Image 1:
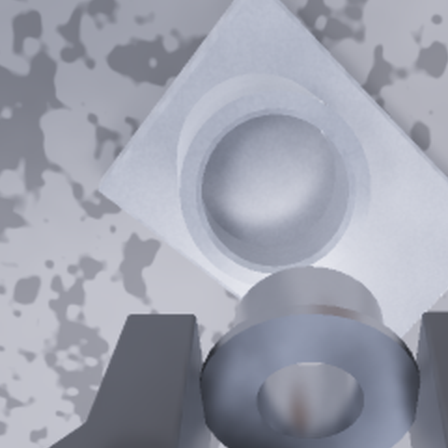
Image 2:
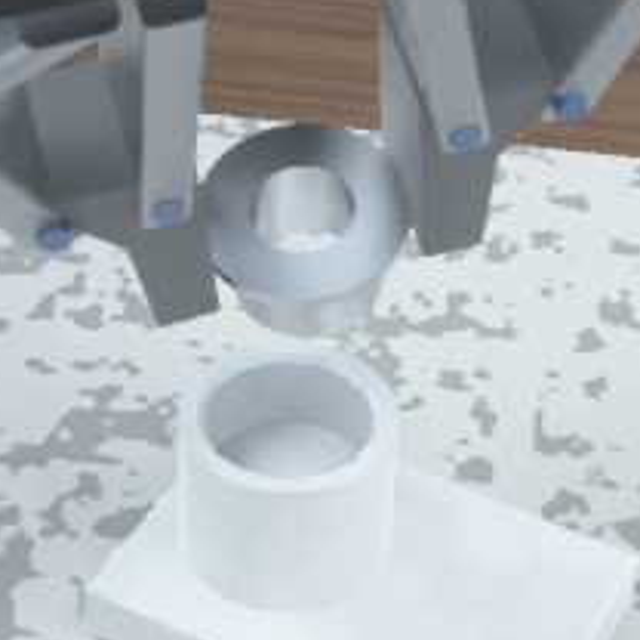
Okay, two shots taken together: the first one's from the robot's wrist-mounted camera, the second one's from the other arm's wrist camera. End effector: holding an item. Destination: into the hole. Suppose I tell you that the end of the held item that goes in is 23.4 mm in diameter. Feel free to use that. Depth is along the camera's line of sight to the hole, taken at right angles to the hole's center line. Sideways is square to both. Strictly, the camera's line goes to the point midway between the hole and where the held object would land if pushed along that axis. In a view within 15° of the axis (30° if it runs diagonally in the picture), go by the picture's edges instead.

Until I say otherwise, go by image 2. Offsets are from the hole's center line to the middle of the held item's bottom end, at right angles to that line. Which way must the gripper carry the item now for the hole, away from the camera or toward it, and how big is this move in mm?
Away from the camera, 11 mm.
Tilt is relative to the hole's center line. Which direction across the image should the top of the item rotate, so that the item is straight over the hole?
Right
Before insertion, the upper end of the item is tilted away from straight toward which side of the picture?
Left
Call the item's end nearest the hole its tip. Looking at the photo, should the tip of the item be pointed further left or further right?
It should be pointed further left.
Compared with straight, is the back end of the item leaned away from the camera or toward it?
Toward the camera
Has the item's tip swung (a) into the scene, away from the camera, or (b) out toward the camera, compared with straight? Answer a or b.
a
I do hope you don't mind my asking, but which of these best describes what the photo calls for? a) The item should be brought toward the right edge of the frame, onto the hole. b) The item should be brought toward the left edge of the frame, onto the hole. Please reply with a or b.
b
